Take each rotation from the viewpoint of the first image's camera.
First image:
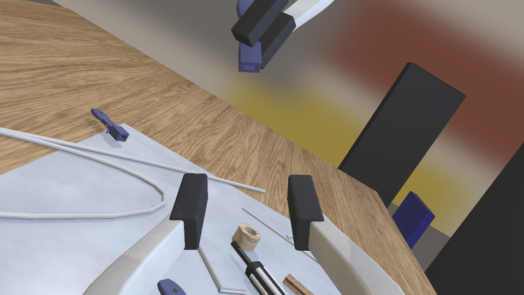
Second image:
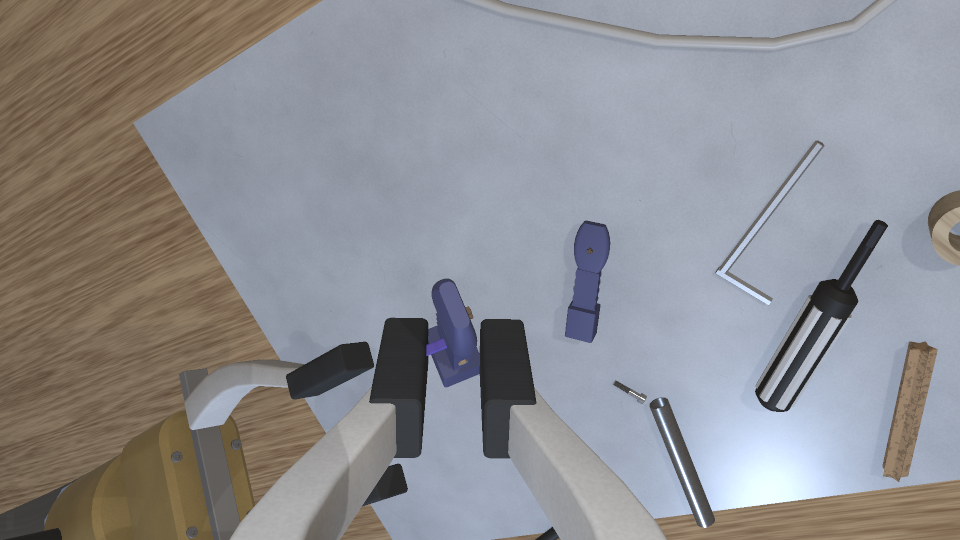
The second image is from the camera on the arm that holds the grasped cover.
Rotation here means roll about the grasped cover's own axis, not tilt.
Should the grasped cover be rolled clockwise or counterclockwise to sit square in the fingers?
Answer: counterclockwise
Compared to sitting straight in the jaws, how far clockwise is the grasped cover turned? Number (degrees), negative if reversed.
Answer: 23
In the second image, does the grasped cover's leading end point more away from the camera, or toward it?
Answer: away
